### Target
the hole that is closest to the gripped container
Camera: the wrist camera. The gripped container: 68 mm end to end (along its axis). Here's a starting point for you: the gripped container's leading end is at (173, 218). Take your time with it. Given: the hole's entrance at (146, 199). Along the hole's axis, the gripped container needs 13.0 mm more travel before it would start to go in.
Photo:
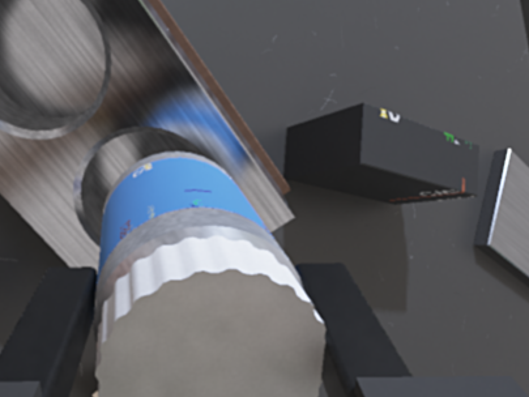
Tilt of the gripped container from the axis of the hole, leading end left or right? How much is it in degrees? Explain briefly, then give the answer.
Leading end at (173, 218)
50 mm back along its center line: (199, 312)
If it were straight, that would be at (165, 316)
The difference has a component of 32.5 px right
At about 5.14 px/mm, that's 32.5 / 5.14 = 6.3 mm
Its back end leans asin(6.3 / 50) = 7° that way, so its leading end points left
Answer: Left, 7°

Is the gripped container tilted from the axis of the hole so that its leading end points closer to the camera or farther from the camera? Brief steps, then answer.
Leading end at (173, 218)
50 mm back along its center line: (199, 312)
If it were straight, that would be at (165, 316)
The difference has a component of 7.5 px closer to the camera
At about 4.39 px/mm, that's 7.5 / 4.39 = 1.7 mm
Its back end leans asin(1.7 / 50) = 2° that way, so its leading end points farther from the camera
Answer: Farther

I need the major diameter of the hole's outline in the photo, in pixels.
134 px

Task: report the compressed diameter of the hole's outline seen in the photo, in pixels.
125 px

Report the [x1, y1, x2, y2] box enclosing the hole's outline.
[79, 133, 213, 259]

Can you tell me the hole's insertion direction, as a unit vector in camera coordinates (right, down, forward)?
[0.01, -0.41, 0.91]

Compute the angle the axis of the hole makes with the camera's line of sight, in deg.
21°

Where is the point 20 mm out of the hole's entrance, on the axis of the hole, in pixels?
(140, 225)

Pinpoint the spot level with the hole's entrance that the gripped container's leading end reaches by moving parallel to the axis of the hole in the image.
(175, 203)
